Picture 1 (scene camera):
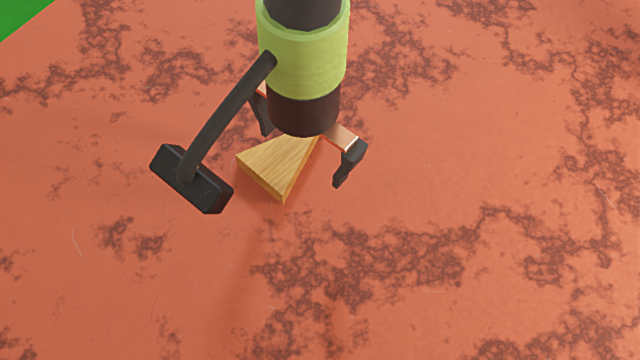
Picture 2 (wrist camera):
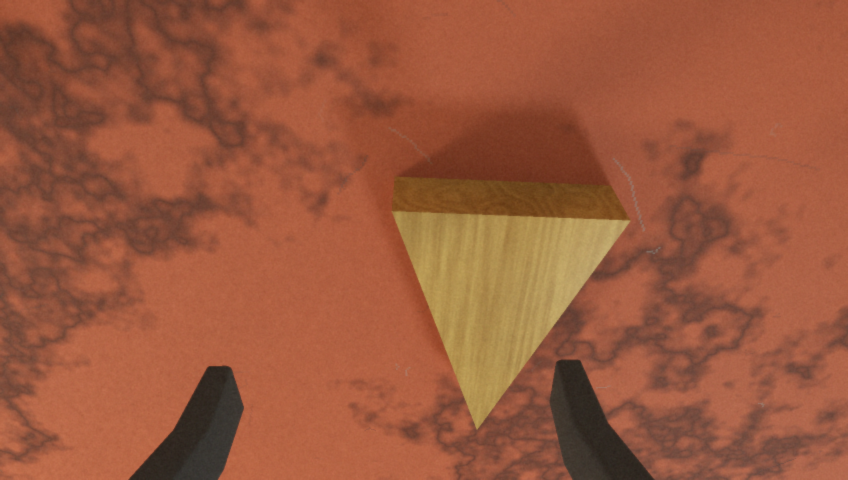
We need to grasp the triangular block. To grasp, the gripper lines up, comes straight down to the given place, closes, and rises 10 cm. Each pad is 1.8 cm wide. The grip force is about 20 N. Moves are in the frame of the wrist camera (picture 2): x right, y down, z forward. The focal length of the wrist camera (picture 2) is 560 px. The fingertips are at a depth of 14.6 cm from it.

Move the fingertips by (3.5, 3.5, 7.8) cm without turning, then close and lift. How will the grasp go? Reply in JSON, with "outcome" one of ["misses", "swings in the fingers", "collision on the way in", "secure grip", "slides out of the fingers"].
{"outcome": "misses"}

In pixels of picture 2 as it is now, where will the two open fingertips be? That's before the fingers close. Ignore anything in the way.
(389, 424) and (594, 421)

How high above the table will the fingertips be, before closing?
0.9 cm

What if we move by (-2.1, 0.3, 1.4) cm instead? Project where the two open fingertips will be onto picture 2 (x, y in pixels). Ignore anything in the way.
(181, 385) and (468, 380)
